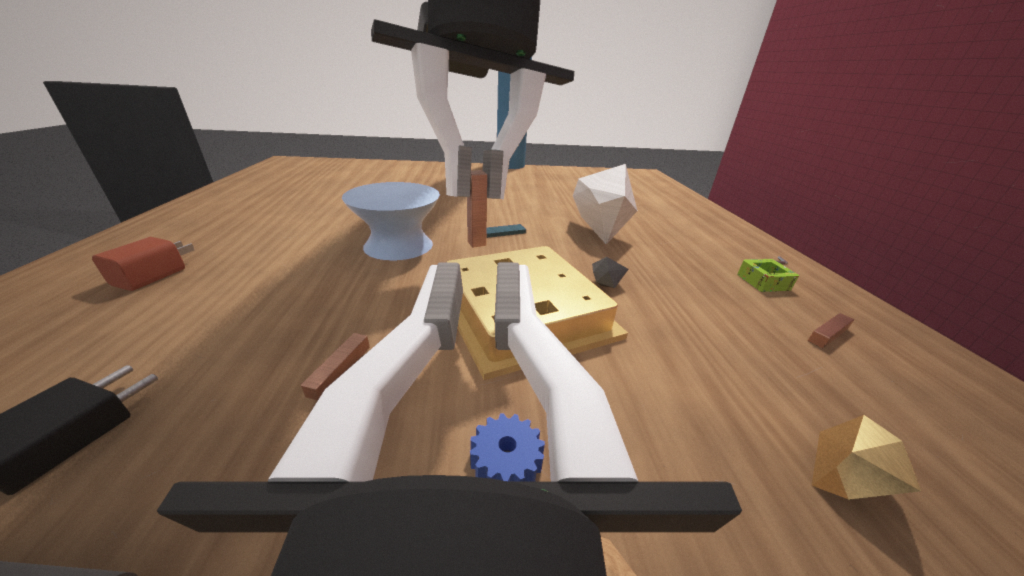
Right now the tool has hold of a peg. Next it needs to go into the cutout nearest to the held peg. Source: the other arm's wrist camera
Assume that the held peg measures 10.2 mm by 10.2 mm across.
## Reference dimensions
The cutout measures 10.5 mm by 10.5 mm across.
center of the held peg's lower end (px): (476, 244)
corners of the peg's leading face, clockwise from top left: (468, 242), (480, 240), (485, 246), (472, 247)
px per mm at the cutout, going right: 1.4
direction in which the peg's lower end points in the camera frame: [-0.05, 0.85, 0.53]
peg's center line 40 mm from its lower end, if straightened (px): (476, 184)
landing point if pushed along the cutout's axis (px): (476, 286)
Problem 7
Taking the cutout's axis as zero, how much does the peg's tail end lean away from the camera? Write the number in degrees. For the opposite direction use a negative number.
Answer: 0
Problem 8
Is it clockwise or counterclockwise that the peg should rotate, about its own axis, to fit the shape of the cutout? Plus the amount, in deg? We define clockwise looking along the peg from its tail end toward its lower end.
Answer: Hard to tell from this view: probably between 24° clockwise and 7° counterclockwise. A closer look or another angle would help.
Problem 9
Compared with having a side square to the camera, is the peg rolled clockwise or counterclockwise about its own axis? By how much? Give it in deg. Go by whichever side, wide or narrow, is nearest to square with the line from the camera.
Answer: Hard to tell from this view: somewhere between 7° counterclockwise and 37° counterclockwise. A closer look or another angle would help.
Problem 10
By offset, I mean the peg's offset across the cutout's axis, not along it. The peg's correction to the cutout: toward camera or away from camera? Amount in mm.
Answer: Toward camera, 6.6 mm.
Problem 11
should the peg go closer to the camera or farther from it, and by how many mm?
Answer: closer to the camera, 6.6 mm
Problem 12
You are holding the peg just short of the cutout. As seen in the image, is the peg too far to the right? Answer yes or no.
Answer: No
